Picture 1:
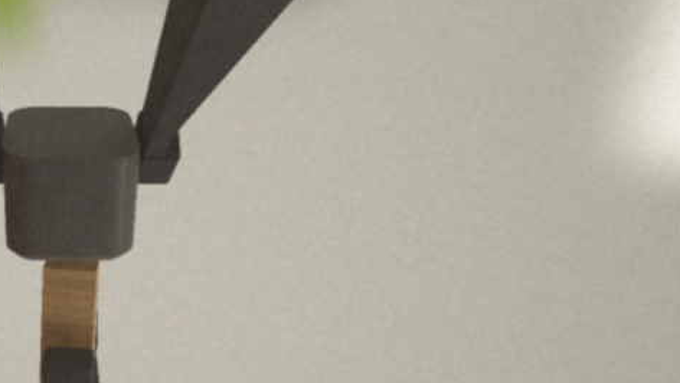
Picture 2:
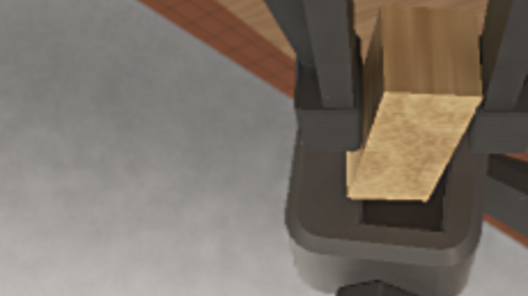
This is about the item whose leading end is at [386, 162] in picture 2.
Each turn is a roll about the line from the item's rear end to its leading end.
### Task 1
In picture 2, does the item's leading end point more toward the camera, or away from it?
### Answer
away
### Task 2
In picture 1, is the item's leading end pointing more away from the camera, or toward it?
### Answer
toward
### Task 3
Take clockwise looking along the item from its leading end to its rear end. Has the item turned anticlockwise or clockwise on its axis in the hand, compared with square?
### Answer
clockwise
